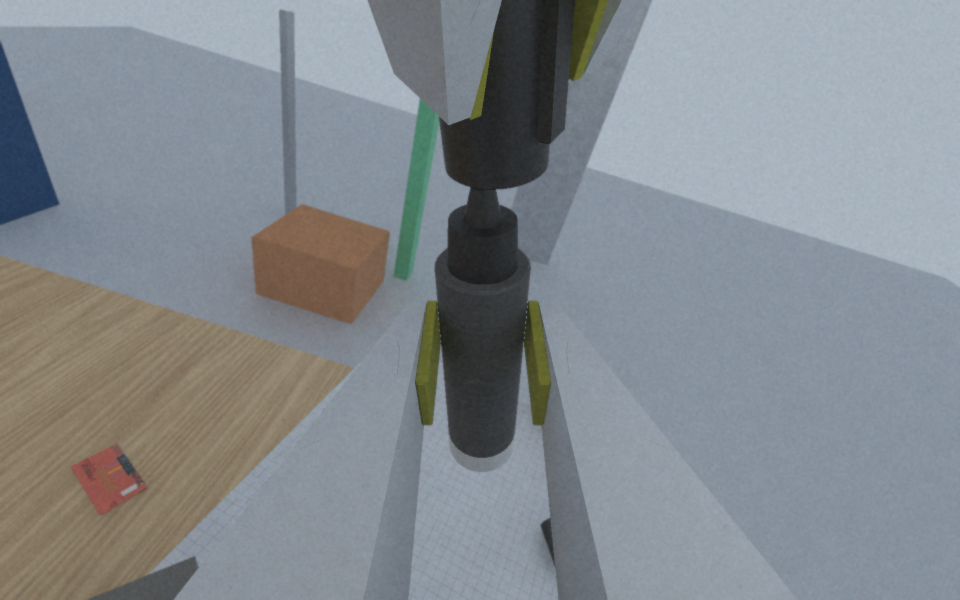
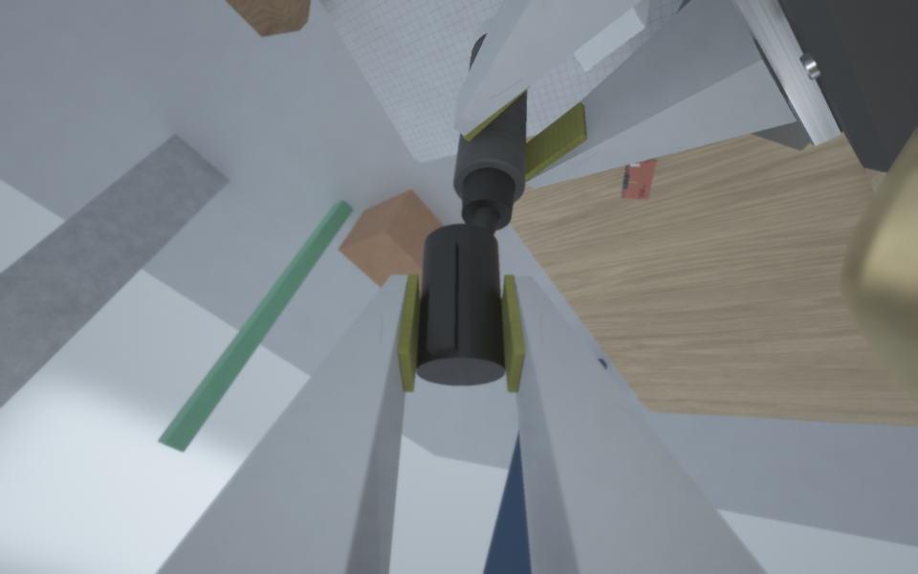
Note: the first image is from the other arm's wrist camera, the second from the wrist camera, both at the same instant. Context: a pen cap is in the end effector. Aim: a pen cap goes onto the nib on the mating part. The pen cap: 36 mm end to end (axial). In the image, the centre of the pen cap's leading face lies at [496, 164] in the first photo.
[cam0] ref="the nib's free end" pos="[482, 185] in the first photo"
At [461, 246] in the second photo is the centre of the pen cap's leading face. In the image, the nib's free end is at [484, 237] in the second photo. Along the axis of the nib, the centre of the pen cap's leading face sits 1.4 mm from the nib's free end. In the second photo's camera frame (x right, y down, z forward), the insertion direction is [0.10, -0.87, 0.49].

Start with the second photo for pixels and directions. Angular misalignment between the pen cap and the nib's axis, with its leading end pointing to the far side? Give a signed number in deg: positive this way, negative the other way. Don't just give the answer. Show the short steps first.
Leading end at [461, 246]
30 mm back along its center line: [460, 349]
If it were straight, that would be at [449, 349]
The difference has a component of 0.9 px to the near side
At about 1.47 px/mm, that's 0.9 / 1.47 = 0.6 mm
Its tail end leans asin(0.6 / 30) = 1° that way, so its leading end points to the far side
=> 1

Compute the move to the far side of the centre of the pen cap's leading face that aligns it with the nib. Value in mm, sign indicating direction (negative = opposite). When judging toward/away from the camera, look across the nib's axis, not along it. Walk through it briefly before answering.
The second photo: leading end at [461, 246], nib at [484, 237]
The first photo: leading end at [496, 164], nib at [482, 185]
Let g be the gap along the axis, d the offset away from the second photo's camera, and s the offset to the right in the second photo
s ≈ -6.2 mm
In the second photo it looks 3.1 mm out along the axis: 0.8 g + 0.59 d + 0.02 s = 3.1
In the first photo it looks 2.7 mm across the axis (right is positive): -0.62 d - 0.79 s = 2.7
Solving: g = 1.4 mm, d = 3.5 mm
=> -3.5

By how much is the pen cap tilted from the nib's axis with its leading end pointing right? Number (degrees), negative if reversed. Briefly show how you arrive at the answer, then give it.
Leading end at [461, 246]
30 mm back along its center line: [460, 349]
If it were straight, that would be at [449, 349]
The difference has a component of 11.6 px right
At about 4.2 px/mm, that's 11.6 / 4.2 = 2.8 mm
Its tail end leans asin(2.8 / 30) = 5° that way, so its leading end points left
=> -5

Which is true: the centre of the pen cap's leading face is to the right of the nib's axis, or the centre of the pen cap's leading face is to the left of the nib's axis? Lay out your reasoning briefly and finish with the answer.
Leading end at [461, 246], nib at [484, 237]
Gap along the axis ≈ 1.4 mm
Pushed straight on, it lands at [461, 242]
Its miss has a component of 22.6 px left
Scale that way ≈ 3.66 px/mm
Offset = 22.6 / 3.66 = 6.2 mm
=> Left

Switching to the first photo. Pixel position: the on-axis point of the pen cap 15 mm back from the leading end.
[493, 83]

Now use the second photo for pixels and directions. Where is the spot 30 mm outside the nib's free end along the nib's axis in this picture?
[476, 341]

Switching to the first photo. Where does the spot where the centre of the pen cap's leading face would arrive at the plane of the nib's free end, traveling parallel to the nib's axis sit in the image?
[496, 171]

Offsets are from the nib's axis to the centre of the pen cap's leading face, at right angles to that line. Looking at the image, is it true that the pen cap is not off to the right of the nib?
No
